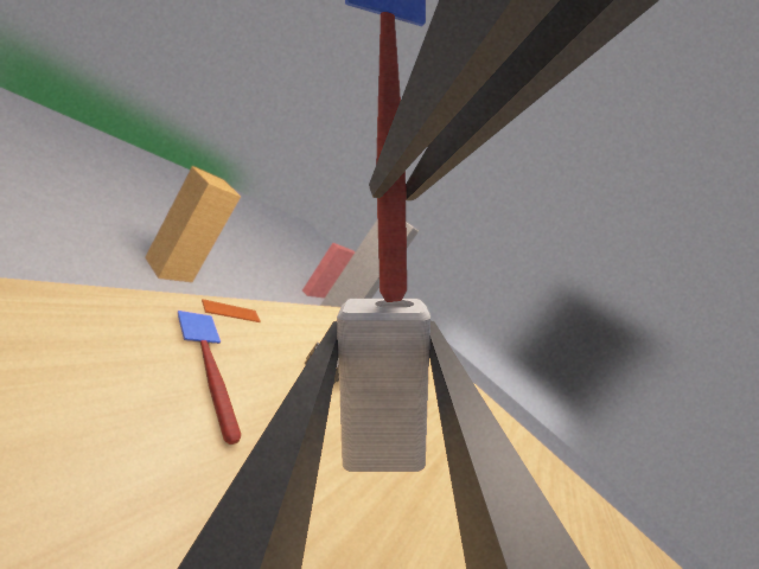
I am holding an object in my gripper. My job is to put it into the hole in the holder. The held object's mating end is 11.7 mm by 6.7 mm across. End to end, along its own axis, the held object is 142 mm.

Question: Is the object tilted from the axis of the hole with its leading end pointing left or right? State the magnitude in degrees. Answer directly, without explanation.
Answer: right, 2 deg
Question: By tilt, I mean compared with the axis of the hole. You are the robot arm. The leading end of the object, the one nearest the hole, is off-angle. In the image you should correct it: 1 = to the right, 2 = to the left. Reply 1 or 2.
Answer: 2
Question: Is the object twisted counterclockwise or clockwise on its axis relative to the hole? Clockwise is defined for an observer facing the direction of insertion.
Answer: counterclockwise
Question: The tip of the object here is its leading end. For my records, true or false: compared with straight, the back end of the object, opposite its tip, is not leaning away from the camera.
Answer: False
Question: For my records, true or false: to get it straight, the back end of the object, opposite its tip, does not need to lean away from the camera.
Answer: True
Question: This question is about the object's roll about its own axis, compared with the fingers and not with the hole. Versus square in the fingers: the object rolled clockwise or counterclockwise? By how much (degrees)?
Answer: clockwise, 8 deg
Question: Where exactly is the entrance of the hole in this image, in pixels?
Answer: [394, 303]
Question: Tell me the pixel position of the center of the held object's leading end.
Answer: [393, 300]
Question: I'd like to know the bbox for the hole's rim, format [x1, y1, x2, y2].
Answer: [375, 299, 414, 307]
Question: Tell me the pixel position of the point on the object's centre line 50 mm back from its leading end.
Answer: [390, 171]
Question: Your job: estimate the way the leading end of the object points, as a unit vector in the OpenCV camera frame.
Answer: [0.03, 0.99, 0.17]
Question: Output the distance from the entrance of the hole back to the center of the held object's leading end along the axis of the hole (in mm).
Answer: 2 mm
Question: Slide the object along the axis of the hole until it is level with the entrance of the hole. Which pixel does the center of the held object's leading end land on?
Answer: [393, 305]
